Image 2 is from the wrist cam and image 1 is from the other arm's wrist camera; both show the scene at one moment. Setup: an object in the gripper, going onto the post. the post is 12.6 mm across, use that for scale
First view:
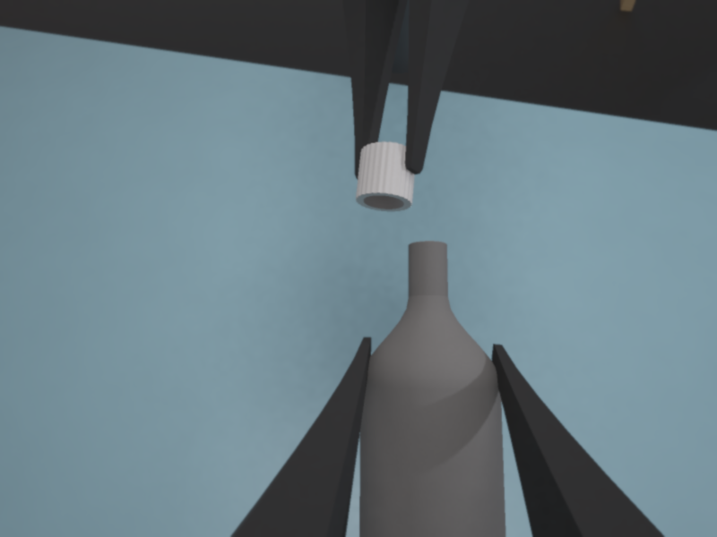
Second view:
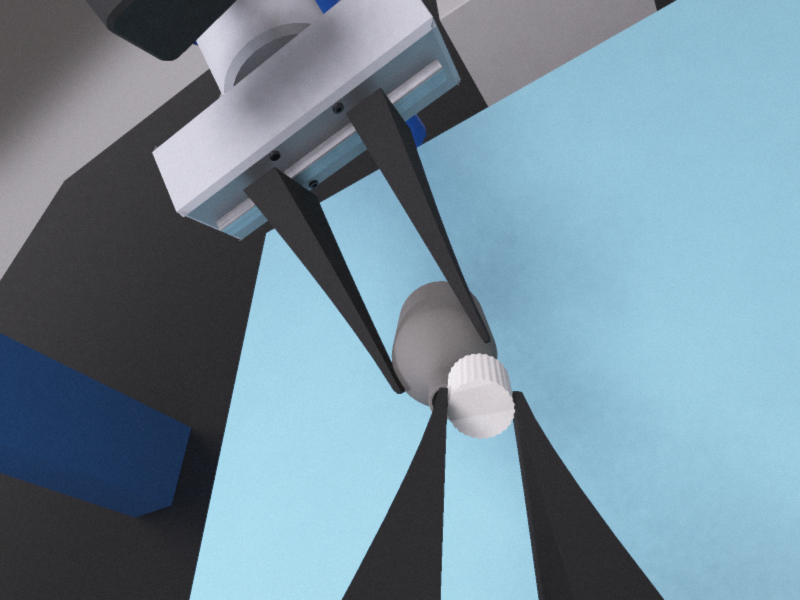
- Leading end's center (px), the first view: [383, 202]
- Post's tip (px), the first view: [427, 244]
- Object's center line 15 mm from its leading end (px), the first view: [388, 158]
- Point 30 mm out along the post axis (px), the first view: [426, 156]
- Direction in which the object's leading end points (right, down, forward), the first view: [-0.10, 0.98, -0.19]
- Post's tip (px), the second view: [447, 402]
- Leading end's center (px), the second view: [478, 381]
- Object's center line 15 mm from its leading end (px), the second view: [480, 406]
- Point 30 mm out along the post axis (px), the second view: [451, 447]
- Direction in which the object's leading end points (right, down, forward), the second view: [0.10, -0.32, 0.94]
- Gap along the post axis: 12.7 mm
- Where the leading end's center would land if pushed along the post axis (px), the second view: [474, 366]
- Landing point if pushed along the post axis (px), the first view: [383, 241]
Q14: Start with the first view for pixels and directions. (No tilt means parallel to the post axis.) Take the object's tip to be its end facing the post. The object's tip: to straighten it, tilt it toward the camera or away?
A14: Away, by 3°.
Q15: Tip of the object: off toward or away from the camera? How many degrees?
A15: Toward, 3°
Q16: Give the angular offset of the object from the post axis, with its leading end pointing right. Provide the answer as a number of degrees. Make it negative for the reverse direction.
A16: -5
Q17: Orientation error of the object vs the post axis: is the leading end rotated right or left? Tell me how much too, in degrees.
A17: Left, 5 degrees
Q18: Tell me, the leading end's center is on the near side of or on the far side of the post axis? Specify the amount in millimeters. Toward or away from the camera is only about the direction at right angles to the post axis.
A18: Near side, 5.8 mm
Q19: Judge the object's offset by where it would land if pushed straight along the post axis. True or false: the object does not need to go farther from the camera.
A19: False
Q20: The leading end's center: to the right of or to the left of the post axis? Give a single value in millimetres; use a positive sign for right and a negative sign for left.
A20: -13.9
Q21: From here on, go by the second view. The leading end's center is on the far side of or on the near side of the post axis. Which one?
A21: Near side
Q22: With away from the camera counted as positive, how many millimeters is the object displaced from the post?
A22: -11.0 mm
